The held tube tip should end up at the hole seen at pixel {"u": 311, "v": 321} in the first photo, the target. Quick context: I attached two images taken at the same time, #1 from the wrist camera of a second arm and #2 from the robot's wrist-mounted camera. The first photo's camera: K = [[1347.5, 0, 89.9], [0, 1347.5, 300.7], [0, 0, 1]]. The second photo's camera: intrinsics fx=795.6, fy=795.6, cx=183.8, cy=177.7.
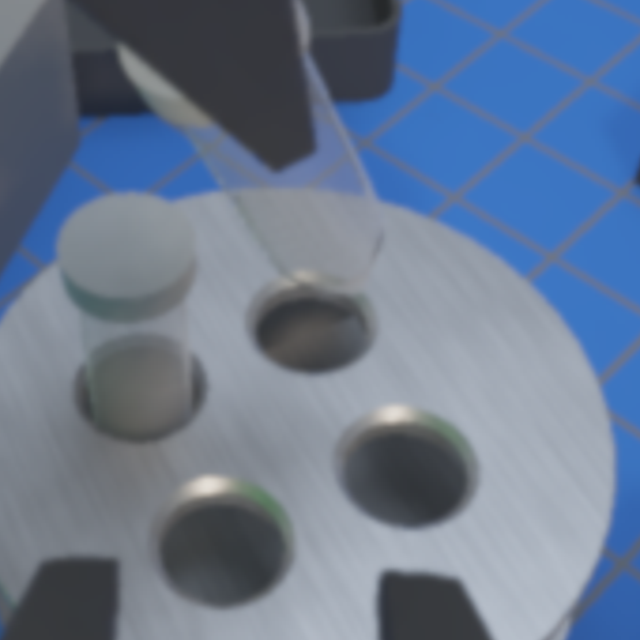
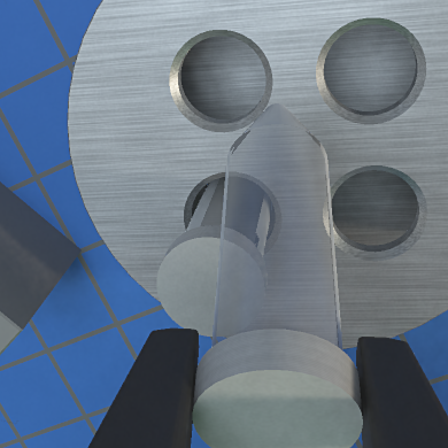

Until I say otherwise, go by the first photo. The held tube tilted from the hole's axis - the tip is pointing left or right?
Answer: right
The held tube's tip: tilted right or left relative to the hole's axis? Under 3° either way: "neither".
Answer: right
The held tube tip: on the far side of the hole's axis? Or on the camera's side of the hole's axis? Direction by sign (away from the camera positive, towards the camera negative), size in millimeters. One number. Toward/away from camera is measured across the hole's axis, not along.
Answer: -15.6
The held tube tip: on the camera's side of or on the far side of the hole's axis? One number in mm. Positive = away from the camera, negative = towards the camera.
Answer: -15.6
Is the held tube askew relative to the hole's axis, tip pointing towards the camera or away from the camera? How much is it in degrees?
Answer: 13.4° away
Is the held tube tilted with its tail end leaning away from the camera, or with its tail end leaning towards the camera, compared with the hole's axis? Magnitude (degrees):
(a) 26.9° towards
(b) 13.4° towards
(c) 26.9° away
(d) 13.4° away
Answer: b
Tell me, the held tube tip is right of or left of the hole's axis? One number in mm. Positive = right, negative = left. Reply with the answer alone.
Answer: +7.5
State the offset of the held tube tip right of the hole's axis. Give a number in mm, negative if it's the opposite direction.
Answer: +7.5
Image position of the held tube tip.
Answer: [352, 282]
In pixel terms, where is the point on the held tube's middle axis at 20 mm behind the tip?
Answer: [323, 231]
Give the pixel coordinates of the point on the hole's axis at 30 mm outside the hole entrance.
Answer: [317, 228]
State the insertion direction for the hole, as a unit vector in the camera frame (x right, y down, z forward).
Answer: [0.09, 0.63, 0.78]
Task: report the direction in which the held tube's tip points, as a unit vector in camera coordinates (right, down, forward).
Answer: [0.41, 0.43, 0.80]
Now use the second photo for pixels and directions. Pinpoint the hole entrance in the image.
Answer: [220, 82]
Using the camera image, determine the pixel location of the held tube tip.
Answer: [276, 113]
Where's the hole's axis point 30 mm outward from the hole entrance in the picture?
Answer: [204, 106]
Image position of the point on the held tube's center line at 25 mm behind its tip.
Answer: [276, 182]
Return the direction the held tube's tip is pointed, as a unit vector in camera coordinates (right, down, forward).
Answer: [0.09, -0.63, 0.77]
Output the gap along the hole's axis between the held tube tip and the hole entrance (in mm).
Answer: 33.2
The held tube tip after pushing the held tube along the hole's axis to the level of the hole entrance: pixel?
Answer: [284, 84]
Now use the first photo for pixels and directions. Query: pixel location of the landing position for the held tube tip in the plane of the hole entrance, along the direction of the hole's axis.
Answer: [342, 384]
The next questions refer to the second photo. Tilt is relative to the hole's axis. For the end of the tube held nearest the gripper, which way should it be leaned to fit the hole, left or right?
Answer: left
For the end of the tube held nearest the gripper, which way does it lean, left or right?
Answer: right
